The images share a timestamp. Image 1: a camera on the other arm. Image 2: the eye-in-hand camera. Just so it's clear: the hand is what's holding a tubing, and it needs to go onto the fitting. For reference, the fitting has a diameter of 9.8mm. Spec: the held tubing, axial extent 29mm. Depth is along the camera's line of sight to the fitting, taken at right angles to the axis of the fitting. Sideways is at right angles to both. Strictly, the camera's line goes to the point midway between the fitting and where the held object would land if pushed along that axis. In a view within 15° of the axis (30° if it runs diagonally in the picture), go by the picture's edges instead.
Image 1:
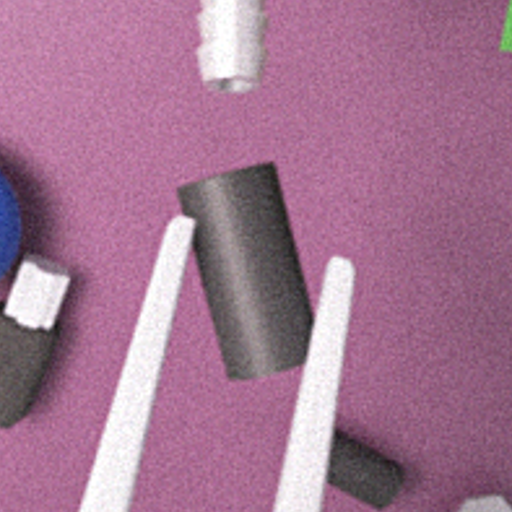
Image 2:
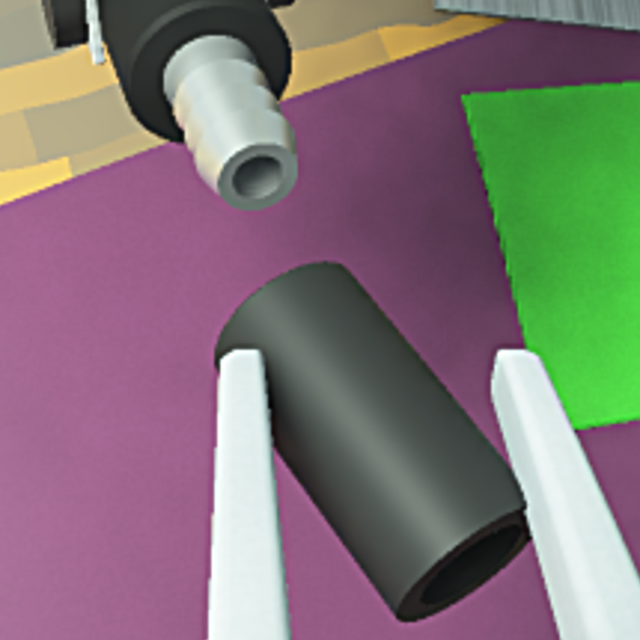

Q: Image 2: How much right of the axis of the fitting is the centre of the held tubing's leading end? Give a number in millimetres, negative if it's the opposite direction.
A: -3.2
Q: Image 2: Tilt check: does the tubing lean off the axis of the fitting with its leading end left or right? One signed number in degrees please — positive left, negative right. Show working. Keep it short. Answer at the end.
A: Leading end at (283, 320)
20 mm back along its center line: (410, 485)
If it were straight, that would be at (352, 484)
The difference has a component of 53.4 px right
At about 12.17 px/mm, that's 53.4 / 12.17 = 4.4 mm
Its back end leans asin(4.4 / 20) = 13° that way, so its leading end points left
Answer: +13
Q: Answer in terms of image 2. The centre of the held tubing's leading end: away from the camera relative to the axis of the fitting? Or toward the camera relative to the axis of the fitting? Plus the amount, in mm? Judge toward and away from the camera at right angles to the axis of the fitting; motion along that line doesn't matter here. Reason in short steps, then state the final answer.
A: Image 2: leading end at (283, 320), fitting at (258, 177)
Image 1: leading end at (225, 175), fitting at (232, 85)
Let g be the gap along the axis, d the offset away from image 2's camera, and s the offset to the right in image 2
s ≈ -3.2 mm
In image 2 it looks 12.7 mm out along the axis: 0.64 g + 0.76 d + 0.02 s = 12.7
In image 1 it looks 12.3 mm out along the axis: 0.95 g + 0.3 d - 0.09 s = 12.3
Solving: g = 10.0 mm, d = 8.4 mm
Answer: Away, 8.4 mm
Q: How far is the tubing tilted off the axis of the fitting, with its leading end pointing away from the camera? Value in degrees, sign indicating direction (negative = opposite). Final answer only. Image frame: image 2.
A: -15
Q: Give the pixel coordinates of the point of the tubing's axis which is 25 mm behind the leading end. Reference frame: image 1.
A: (269, 342)
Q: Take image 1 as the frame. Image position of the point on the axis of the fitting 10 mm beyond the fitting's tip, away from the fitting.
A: (231, 159)
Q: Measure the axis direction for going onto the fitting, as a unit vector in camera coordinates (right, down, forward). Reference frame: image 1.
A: [0.02, -1.00, -0.03]
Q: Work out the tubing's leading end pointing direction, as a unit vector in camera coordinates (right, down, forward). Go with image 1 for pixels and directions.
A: [-0.26, -0.94, -0.22]
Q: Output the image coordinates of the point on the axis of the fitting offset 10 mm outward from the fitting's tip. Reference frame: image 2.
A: (289, 245)
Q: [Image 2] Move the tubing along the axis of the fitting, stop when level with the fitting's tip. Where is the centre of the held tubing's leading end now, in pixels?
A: (253, 250)
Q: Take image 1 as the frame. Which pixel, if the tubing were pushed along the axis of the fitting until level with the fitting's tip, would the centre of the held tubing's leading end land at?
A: (226, 104)
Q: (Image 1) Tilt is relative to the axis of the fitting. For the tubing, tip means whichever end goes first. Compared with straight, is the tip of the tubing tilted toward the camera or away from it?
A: The tip is tilted 11° toward the camera.
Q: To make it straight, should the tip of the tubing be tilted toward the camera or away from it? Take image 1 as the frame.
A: The tip should be tilted 11° away from the camera.
